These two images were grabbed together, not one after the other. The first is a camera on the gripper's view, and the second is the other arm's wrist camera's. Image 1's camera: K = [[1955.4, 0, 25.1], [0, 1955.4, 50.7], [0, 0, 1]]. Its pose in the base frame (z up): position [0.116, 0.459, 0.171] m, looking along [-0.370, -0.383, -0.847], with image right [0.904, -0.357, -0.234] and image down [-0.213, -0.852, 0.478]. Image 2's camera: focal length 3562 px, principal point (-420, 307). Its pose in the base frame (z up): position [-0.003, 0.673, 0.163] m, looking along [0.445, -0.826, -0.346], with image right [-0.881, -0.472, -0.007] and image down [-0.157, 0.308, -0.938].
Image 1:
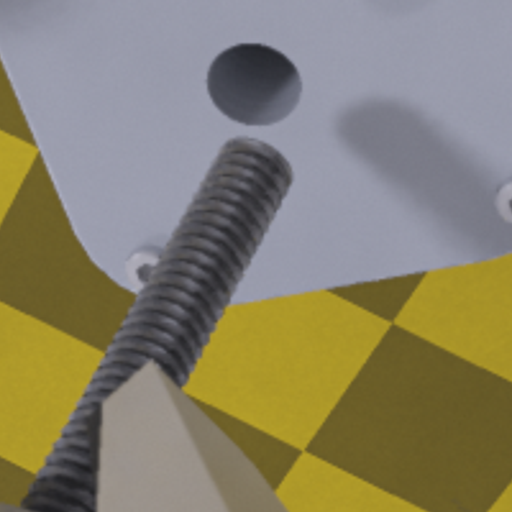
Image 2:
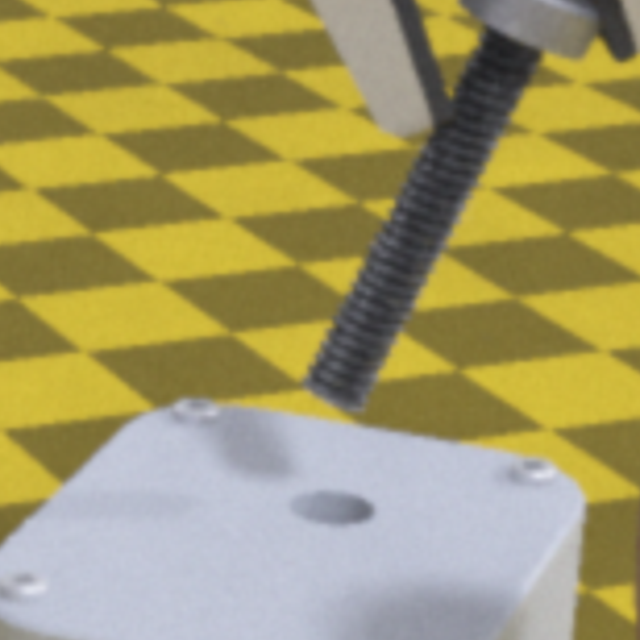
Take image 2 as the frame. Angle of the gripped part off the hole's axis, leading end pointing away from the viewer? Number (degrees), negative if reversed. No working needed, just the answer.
-6
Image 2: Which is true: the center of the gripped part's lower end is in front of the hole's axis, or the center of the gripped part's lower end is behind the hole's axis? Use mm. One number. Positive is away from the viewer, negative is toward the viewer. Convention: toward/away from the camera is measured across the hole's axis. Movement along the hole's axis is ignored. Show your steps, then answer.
Image 2: leading end at (330, 396), hole at (331, 507)
Image 1: leading end at (257, 163), hole at (253, 85)
Let g be the gap along the axis, d the offset away from image 2's camera, and s the offset to the right in image 2
s ≈ -0.8 mm
In image 2 it looks 9.6 mm out along the axis: 0.92 g + 0.39 d = 9.6
In image 1 it looks 1.8 mm across the axis (right is positive): 0.73 d - 0.68 s = 1.8
Solving: g = 9.7 mm, d = 1.7 mm
=> 1.7
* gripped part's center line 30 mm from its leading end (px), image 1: (79, 491)
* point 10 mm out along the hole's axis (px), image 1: (235, 152)
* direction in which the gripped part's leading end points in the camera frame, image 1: [0.45, -0.67, 0.58]
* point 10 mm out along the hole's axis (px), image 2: (339, 400)
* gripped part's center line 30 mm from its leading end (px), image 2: (490, 86)
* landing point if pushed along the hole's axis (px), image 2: (323, 499)
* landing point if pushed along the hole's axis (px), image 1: (274, 97)
